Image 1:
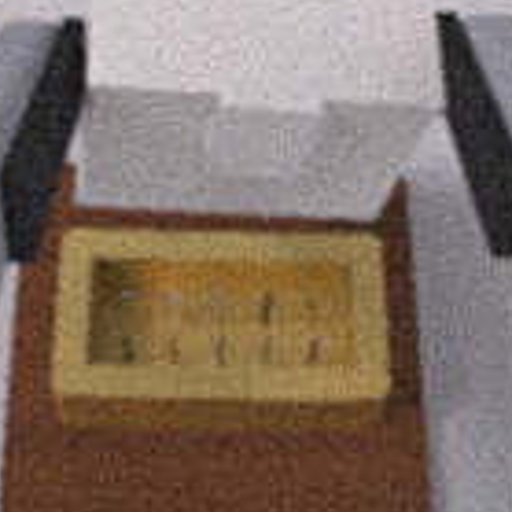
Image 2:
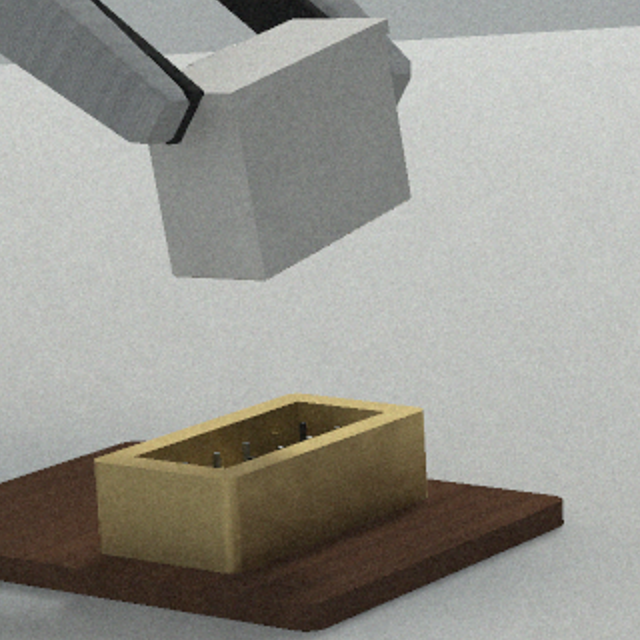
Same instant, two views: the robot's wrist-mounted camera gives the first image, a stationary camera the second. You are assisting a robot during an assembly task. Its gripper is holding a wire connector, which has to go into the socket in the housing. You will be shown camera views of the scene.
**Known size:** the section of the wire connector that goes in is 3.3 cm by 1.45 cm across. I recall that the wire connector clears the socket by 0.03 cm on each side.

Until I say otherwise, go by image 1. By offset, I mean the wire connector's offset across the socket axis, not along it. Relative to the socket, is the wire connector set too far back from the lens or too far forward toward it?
Too far back from the lens, 7 mm.
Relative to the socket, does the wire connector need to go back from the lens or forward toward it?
Forward toward the lens, 7 mm.
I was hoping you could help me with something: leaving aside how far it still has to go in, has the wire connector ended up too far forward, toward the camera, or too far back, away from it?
back
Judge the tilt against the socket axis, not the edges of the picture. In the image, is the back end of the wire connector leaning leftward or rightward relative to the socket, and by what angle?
Rightward, 9°
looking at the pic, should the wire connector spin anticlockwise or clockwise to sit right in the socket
clockwise
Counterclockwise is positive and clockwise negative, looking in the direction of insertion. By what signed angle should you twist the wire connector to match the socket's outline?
-3°
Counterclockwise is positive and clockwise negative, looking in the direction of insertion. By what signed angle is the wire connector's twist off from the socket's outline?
+3°
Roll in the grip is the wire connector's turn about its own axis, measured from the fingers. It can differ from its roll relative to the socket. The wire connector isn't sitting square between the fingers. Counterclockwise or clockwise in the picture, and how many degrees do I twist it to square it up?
Clockwise, 2°
